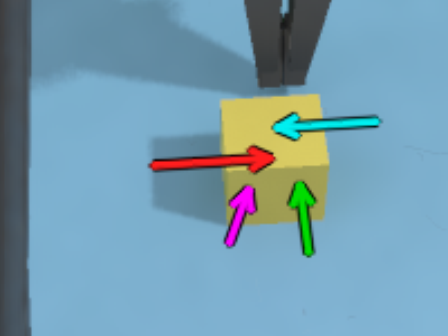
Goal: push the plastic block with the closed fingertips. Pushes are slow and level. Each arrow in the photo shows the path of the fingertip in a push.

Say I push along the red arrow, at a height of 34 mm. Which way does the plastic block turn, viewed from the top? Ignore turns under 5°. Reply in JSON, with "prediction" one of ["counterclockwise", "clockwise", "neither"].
{"prediction": "counterclockwise"}
